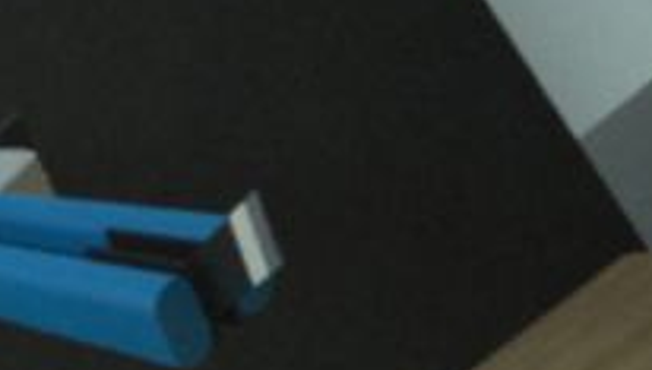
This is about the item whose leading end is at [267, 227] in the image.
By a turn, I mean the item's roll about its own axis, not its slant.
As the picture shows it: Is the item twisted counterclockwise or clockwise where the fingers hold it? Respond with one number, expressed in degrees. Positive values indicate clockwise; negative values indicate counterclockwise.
21

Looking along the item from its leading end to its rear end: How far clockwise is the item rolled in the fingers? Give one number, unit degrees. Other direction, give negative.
21
